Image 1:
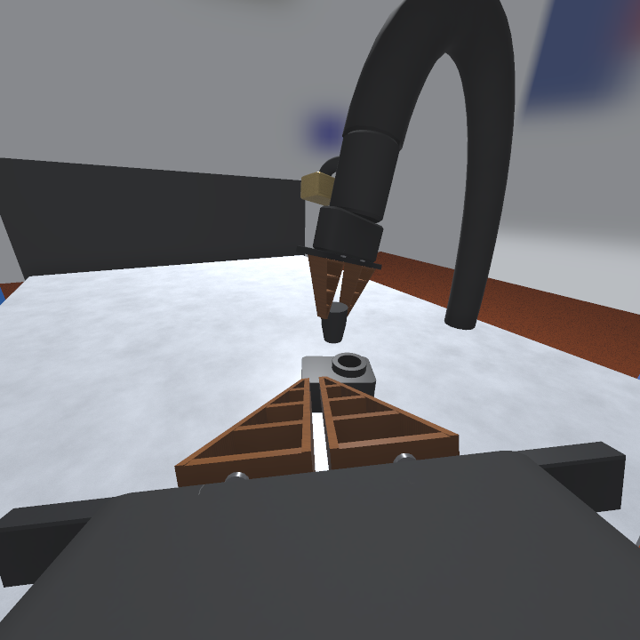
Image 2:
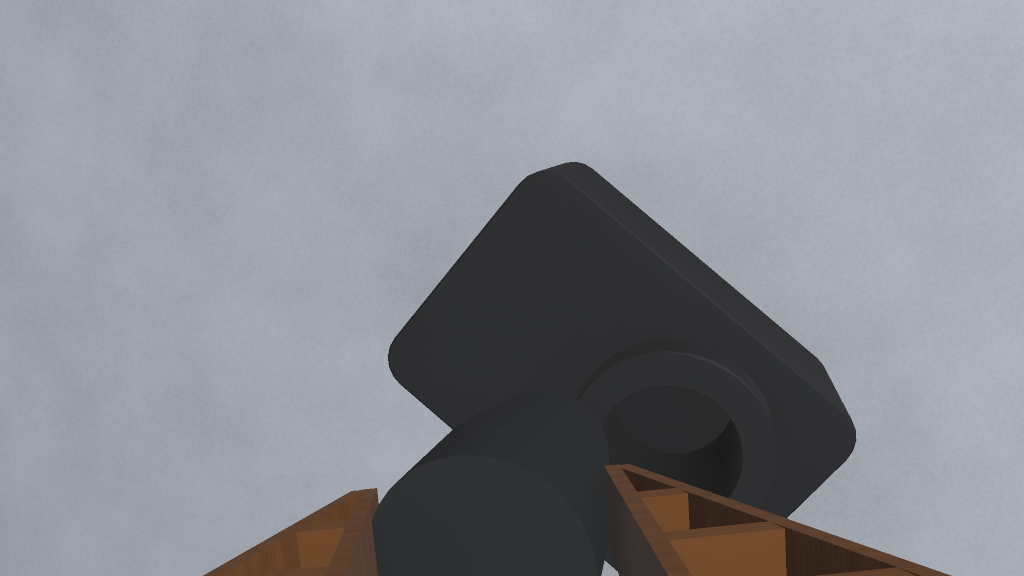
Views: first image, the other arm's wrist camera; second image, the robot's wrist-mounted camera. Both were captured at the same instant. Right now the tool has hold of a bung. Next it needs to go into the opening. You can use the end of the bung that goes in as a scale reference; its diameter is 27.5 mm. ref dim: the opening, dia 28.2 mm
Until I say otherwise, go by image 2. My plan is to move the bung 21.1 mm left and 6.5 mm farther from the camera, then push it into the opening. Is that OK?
No. That move goes the wrong way. Tilt the bung's rear end 2° right, pivoting on its leading end. Shift the bung 21.1 mm right and 6.5 mm farther from the camera. Then guide it straight in.
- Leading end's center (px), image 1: (333, 338)
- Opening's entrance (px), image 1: (349, 361)
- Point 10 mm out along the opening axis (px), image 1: (350, 353)
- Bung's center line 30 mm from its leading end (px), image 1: (334, 314)
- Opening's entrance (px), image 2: (668, 455)
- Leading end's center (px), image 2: (545, 451)
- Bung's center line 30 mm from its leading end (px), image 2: (498, 534)
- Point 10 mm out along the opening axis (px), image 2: (666, 474)
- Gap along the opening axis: 31.4 mm
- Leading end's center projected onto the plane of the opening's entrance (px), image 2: (571, 395)
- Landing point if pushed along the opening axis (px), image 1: (331, 362)

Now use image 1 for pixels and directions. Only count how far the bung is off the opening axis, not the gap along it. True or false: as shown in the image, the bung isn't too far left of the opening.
False

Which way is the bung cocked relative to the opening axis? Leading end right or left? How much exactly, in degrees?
Right, 1°
